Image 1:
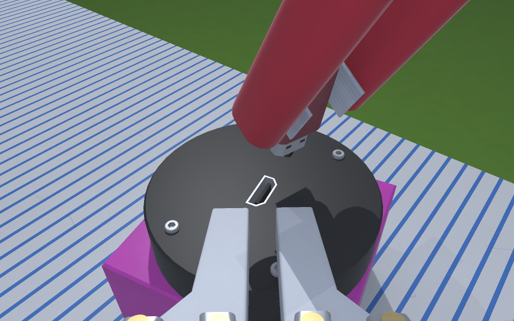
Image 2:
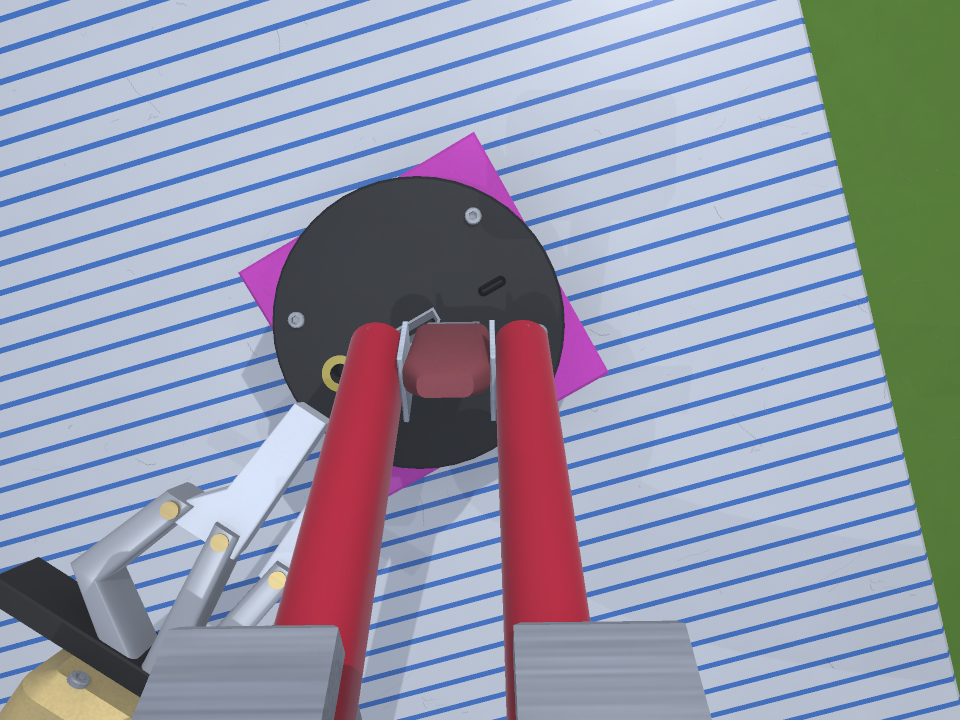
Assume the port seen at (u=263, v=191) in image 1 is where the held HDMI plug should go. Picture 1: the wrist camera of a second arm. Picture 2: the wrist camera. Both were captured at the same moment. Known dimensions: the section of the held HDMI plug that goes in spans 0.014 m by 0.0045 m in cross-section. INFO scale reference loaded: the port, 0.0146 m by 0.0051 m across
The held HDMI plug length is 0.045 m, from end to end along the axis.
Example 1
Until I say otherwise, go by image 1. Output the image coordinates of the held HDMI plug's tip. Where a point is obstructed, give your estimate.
(289, 147)

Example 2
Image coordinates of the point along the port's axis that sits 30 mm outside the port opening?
(263, 124)

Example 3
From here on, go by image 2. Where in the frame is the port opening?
(415, 330)

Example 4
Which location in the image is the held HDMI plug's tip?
(453, 329)

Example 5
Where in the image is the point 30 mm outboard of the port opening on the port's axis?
(401, 337)

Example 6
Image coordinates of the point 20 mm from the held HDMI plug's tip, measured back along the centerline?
(450, 351)

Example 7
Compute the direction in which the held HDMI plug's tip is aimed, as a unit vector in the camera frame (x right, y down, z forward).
[0.00, -0.30, 0.95]

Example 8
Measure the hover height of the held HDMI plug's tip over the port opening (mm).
14.2

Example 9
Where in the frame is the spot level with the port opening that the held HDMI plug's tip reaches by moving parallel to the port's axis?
(456, 326)

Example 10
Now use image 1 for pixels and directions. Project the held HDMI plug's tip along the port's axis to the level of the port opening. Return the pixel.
(287, 176)

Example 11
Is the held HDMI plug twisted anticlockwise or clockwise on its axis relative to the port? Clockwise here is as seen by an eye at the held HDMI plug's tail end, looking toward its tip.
clockwise

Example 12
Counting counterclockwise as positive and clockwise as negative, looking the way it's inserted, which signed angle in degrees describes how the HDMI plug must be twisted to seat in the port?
29.0°

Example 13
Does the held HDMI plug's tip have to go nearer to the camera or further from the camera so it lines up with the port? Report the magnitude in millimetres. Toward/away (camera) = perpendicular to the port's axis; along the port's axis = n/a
8.2 mm nearer

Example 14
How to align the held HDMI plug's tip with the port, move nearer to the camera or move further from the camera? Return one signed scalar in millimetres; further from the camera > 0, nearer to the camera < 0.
-8.2

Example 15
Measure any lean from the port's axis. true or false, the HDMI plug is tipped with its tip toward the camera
false

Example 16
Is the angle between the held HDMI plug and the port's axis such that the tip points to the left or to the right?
left

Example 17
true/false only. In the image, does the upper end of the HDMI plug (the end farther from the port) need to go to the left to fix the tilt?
true
